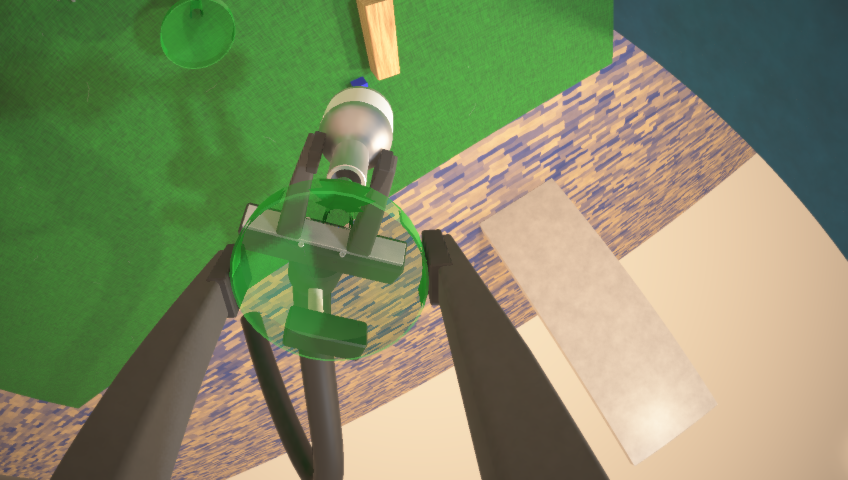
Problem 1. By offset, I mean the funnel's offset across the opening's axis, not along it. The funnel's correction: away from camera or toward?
Away from the camera.
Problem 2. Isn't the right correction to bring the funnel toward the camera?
No
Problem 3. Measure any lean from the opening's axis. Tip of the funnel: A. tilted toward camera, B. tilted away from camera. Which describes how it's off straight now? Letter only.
B
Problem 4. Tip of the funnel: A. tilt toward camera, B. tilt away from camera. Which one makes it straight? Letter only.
A
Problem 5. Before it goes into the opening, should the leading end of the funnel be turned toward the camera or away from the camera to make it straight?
toward
